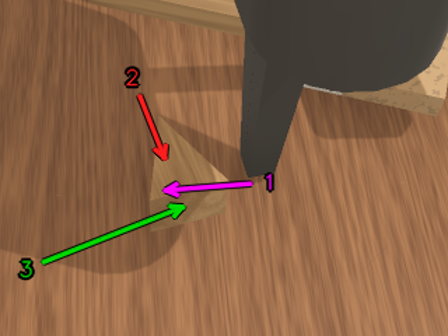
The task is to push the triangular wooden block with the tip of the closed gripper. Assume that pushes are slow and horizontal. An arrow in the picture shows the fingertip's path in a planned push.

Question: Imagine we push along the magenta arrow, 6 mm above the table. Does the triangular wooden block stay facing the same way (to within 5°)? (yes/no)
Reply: no
